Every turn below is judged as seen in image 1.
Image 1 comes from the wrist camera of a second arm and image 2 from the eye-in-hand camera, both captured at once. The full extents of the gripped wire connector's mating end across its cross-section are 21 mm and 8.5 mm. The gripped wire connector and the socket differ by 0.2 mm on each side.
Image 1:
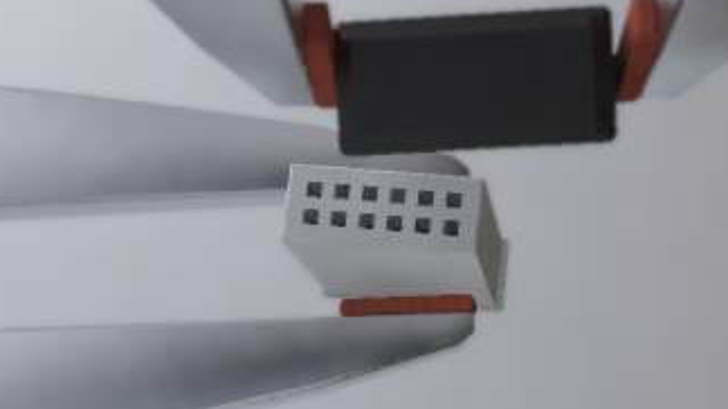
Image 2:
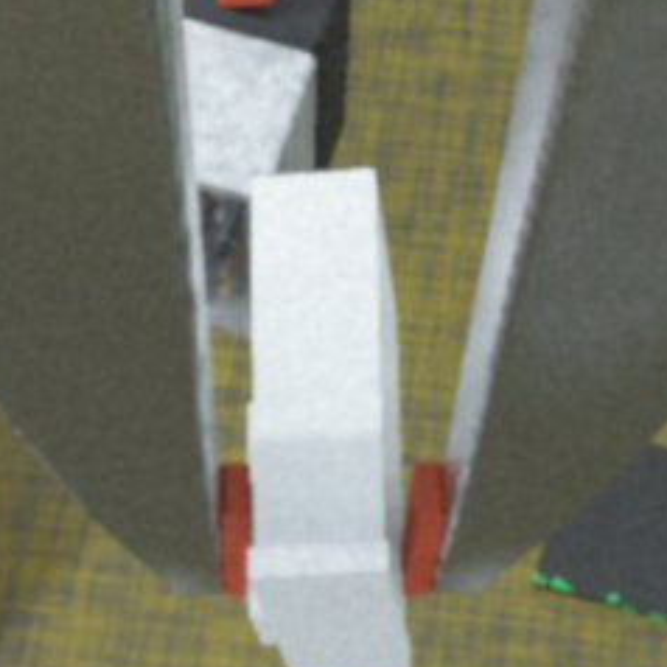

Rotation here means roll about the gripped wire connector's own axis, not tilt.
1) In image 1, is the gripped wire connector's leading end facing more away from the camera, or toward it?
toward
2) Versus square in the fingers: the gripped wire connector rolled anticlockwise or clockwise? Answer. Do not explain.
clockwise
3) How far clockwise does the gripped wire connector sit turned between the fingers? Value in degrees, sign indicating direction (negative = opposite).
7.5
